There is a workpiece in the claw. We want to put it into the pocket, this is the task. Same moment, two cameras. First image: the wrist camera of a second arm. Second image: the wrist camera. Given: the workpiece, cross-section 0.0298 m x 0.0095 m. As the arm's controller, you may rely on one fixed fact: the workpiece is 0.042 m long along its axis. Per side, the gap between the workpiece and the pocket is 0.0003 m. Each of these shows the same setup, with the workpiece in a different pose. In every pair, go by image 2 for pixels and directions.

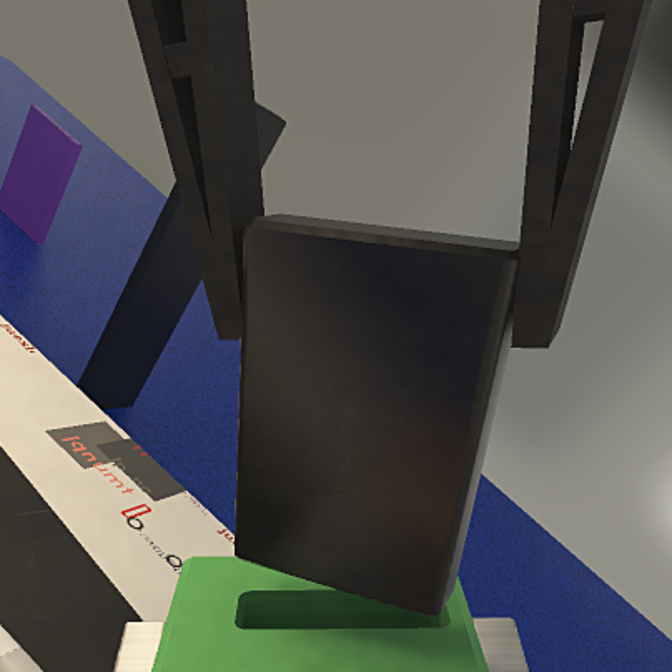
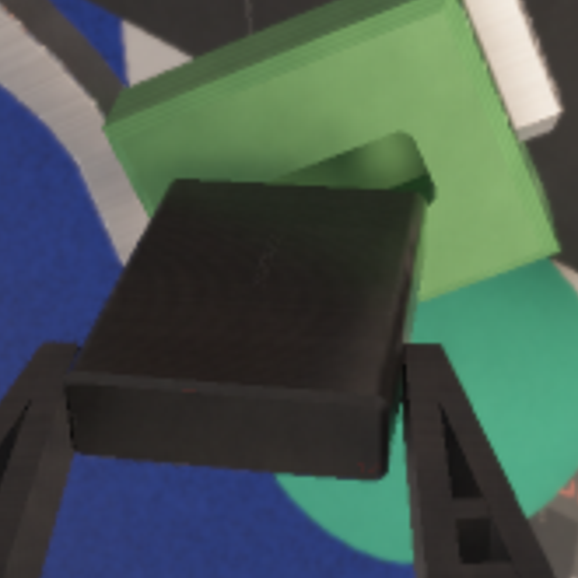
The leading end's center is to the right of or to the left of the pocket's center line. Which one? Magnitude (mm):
1.0 mm left

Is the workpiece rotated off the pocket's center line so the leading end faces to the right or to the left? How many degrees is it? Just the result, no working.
5 deg right

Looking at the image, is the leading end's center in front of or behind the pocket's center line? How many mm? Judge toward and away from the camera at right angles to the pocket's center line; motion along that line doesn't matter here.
1.8 mm in front
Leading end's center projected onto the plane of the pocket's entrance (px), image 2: [301, 194]
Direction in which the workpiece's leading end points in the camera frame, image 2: [0.14, -0.46, 0.88]

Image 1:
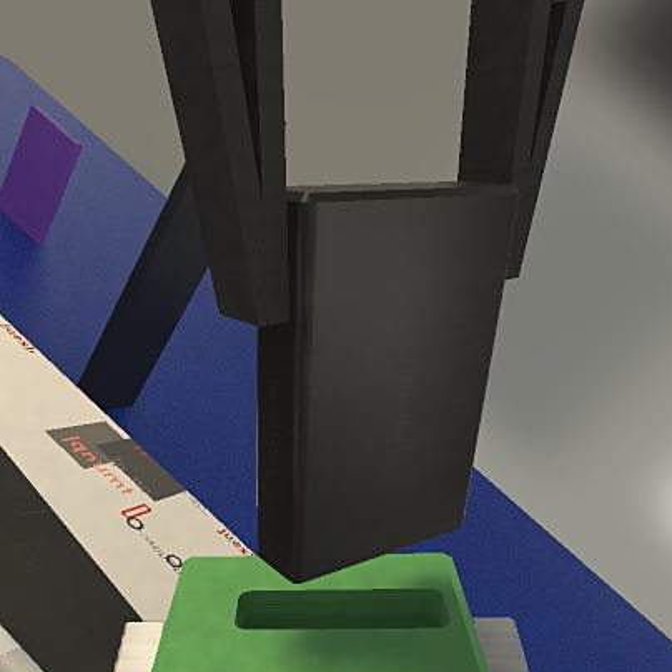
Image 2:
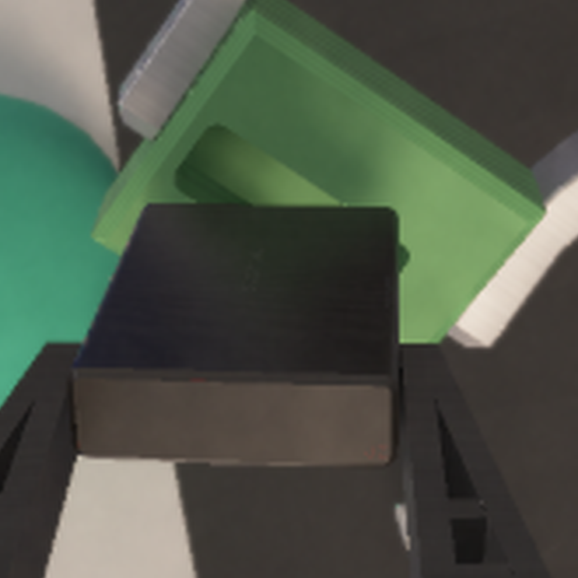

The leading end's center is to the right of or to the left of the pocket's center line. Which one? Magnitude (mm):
2.5 mm left

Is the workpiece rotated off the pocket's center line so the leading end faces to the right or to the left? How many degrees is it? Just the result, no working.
3 deg right

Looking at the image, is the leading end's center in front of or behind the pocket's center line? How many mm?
1.7 mm in front
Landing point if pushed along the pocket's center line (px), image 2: [272, 204]
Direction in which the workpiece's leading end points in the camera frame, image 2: [0.04, -0.38, 0.92]

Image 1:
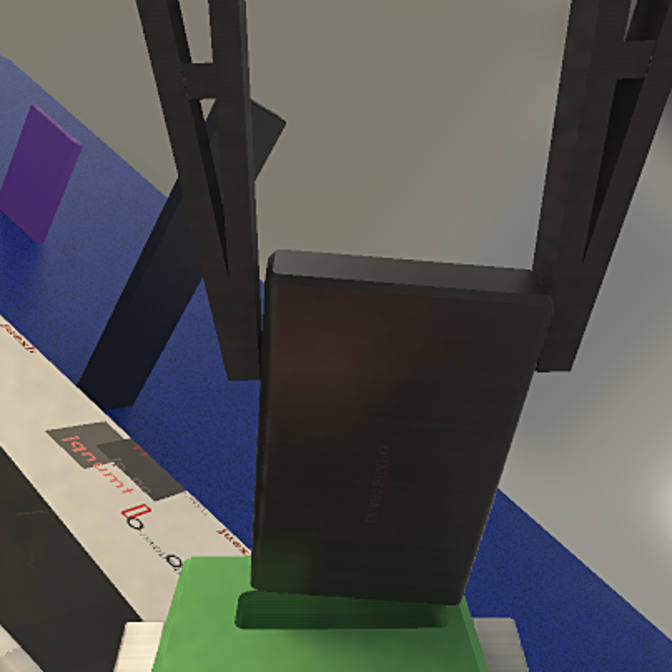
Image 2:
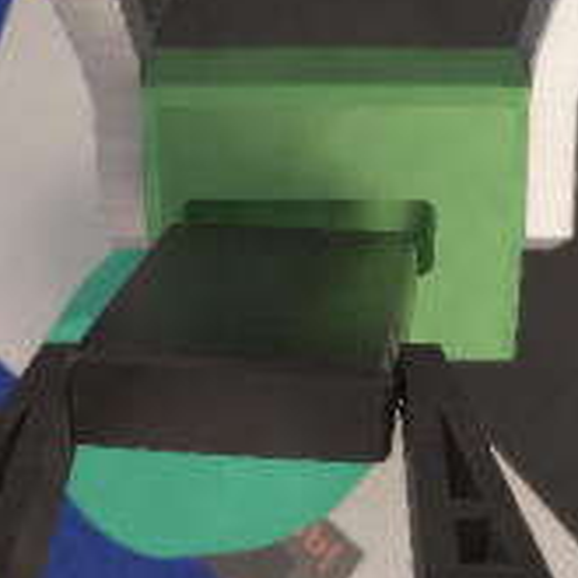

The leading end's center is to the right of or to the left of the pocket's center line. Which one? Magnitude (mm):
1.9 mm left

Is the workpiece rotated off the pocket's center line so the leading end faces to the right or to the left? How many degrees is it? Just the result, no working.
7 deg right

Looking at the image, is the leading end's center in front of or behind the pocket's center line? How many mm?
1.4 mm behind
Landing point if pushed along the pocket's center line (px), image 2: [290, 249]
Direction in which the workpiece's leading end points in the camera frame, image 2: [0.11, -0.29, 0.95]
